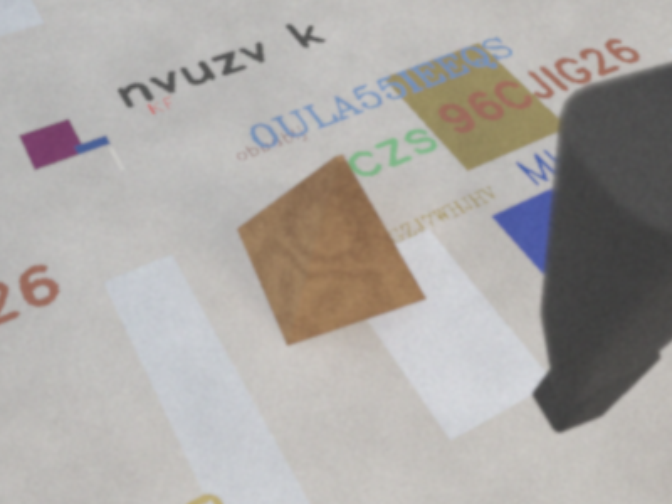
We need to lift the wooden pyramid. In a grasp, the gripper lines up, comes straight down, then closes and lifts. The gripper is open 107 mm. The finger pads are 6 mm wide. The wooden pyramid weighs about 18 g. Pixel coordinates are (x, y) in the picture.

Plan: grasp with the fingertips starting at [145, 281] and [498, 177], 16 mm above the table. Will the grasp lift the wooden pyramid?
Yes
